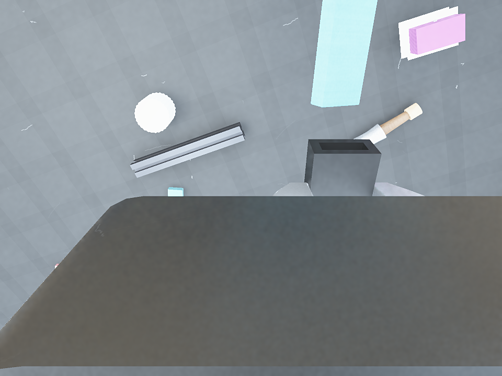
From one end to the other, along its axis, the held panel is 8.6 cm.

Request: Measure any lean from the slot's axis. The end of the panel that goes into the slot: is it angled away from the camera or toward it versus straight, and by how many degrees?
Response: Toward the camera, 6°
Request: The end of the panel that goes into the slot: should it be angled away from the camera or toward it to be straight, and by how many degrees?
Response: Away from the camera, 6°
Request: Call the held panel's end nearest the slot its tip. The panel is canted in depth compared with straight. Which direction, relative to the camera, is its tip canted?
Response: Toward the camera
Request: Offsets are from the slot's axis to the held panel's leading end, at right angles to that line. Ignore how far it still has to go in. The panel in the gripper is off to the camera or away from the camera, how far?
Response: To the camera, 1.9 mm.
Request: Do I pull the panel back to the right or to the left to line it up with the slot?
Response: right
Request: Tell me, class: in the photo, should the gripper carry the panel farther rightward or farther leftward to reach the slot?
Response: It should carry it farther rightward.
